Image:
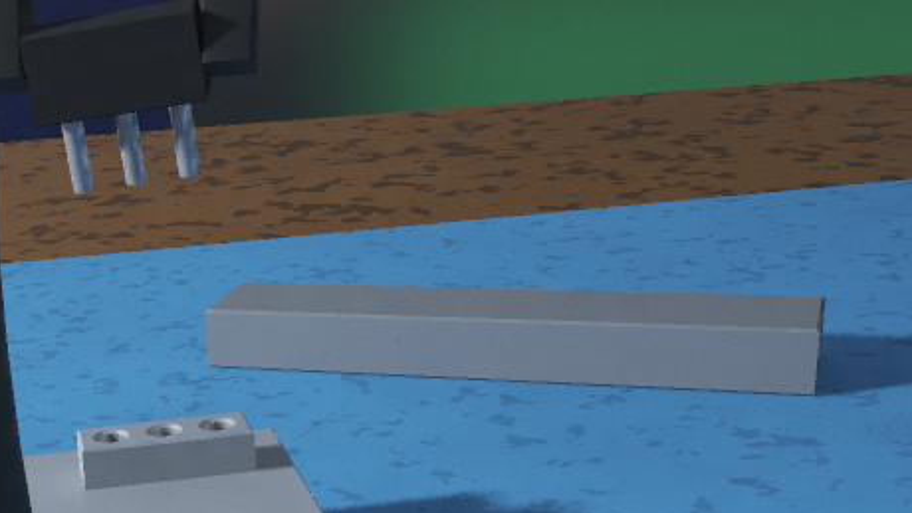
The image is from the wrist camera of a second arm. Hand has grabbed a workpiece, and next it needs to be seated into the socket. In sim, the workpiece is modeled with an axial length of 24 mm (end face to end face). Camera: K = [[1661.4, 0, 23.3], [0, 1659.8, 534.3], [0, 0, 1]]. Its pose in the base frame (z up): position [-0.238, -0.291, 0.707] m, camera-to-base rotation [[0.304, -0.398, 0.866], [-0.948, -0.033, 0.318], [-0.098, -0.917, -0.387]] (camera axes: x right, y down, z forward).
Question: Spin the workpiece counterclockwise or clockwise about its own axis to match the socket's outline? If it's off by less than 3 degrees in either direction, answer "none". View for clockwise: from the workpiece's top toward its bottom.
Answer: counterclockwise

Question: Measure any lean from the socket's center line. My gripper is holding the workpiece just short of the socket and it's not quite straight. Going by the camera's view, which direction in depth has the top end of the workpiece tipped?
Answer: Toward the camera

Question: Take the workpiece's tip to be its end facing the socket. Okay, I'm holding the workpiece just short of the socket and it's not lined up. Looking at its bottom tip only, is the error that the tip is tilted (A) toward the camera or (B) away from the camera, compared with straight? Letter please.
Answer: B

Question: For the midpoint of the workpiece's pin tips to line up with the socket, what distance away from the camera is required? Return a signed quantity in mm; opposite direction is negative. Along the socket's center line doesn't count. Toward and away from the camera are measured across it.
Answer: -12.5

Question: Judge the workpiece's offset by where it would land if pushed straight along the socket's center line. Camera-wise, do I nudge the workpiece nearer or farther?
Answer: nearer

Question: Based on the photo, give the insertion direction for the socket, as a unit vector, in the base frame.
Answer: [0.00, 0.00, -1.00]

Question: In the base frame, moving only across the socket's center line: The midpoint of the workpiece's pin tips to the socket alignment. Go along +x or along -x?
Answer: -x

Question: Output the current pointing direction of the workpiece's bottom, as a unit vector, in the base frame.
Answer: [0.10, -0.07, -0.99]

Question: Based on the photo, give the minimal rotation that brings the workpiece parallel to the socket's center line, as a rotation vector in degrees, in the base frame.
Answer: [4, 6, 0]

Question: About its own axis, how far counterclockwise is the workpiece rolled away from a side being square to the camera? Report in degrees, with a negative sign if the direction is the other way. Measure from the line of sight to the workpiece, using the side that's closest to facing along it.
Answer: -9
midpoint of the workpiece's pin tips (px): (136, 182)
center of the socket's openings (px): (163, 430)
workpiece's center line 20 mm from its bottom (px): (113, 46)
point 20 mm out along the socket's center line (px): (154, 300)
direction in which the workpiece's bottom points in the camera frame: [0.20, 0.87, 0.45]
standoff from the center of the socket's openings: 34.8 mm
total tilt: 7 degrees
